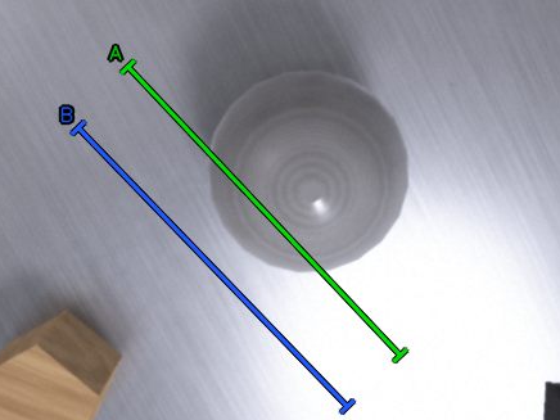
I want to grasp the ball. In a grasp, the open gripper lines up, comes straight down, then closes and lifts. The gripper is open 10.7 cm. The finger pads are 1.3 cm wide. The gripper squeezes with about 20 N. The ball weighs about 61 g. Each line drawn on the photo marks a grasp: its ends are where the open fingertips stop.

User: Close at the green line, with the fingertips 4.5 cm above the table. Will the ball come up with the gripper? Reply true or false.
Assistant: false
